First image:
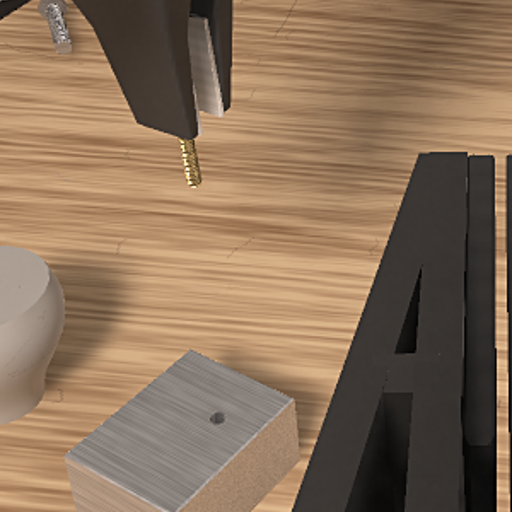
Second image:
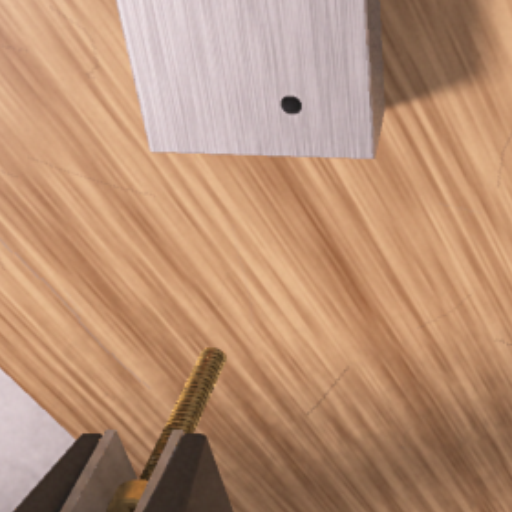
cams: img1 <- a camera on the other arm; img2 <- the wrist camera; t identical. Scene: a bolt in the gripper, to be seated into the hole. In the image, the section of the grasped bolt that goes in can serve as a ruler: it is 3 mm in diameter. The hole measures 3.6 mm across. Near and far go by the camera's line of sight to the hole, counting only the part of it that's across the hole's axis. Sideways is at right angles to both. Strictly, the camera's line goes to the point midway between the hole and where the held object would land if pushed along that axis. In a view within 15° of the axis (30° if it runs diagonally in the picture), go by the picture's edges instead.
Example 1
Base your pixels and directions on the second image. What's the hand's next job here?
Swing the bolt's rear end 4° right and 2° closer to the camera, pivoting on its tip. Shift the bolt 1.9 mm left. Then push it straight in.
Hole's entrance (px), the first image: (218, 418)
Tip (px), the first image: (194, 183)
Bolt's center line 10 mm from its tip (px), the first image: (186, 142)
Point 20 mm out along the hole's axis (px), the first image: (208, 348)
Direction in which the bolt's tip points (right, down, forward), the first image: [0.02, 0.84, 0.54]
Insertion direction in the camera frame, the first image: [-0.01, 0.88, 0.48]
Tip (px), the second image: (214, 355)
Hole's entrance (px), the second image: (291, 105)
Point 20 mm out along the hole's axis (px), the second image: (268, 165)
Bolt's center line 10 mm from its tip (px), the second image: (183, 421)
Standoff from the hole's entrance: 61.6 mm
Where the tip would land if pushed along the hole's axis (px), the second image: (302, 108)
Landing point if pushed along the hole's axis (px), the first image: (225, 413)
